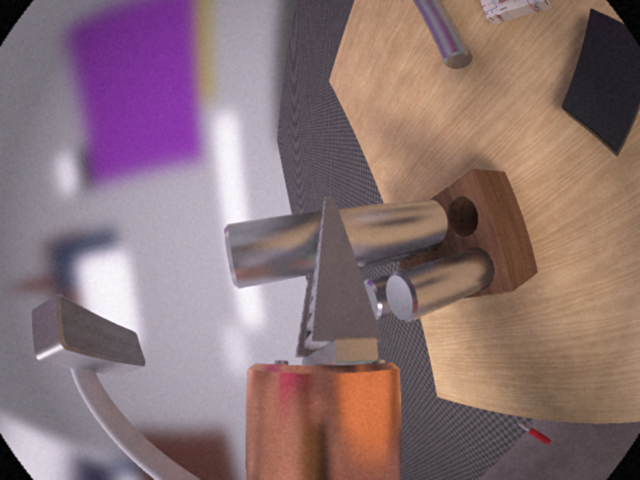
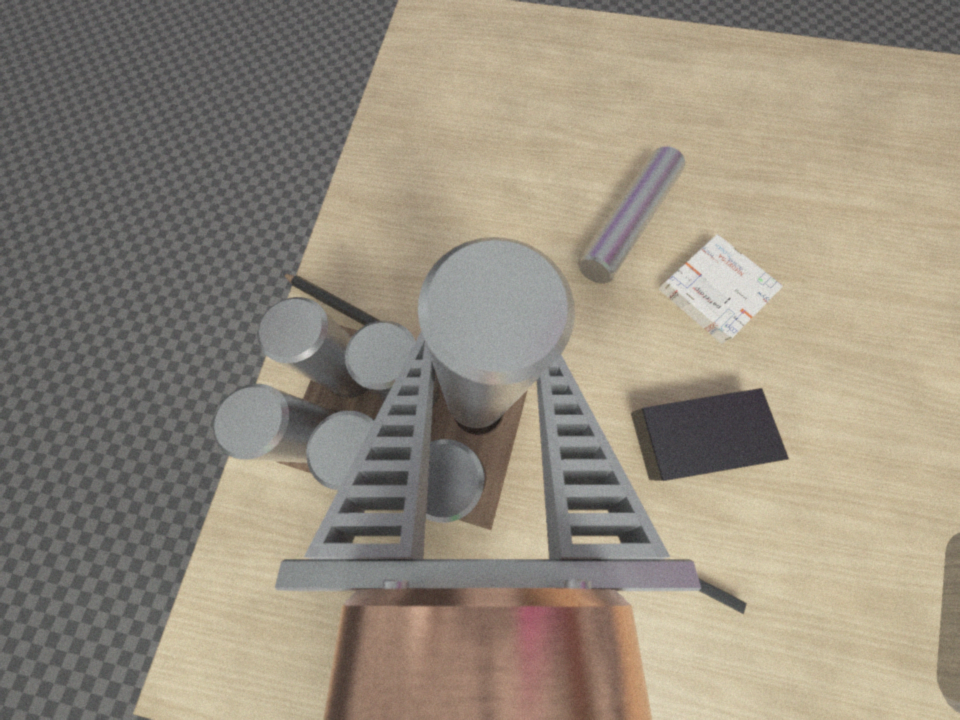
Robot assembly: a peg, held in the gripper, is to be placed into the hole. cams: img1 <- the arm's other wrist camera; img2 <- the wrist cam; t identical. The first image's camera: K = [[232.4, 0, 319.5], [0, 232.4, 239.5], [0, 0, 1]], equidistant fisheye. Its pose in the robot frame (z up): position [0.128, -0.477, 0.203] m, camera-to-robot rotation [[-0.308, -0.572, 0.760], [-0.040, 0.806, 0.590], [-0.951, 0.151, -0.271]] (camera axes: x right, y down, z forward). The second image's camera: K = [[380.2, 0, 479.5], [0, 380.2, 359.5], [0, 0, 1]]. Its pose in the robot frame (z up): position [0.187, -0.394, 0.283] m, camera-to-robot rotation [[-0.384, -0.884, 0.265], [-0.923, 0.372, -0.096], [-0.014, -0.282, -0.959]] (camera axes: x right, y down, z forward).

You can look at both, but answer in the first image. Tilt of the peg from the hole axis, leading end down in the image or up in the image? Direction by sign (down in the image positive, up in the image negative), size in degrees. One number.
-1

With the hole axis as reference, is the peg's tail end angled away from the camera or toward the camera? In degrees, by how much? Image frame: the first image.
4° toward

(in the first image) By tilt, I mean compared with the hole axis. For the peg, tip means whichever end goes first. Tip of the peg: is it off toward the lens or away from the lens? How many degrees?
Away from the lens, 4°

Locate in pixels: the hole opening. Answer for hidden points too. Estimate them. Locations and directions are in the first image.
(461, 217)

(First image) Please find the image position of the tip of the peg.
(432, 221)

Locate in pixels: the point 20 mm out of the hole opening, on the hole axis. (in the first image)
(445, 219)

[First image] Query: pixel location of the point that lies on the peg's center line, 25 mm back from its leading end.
(405, 226)

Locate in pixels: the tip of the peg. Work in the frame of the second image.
(476, 398)

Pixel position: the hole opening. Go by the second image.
(477, 408)

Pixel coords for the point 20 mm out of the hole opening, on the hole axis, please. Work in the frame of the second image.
(476, 402)

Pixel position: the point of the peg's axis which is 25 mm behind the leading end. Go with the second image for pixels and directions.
(478, 390)

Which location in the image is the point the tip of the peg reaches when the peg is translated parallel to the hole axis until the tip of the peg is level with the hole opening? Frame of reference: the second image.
(477, 408)

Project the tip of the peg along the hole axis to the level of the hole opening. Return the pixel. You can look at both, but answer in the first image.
(461, 217)

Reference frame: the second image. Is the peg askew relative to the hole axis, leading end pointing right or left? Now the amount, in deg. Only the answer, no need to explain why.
3° left

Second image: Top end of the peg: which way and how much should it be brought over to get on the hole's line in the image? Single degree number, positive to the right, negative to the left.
-3°
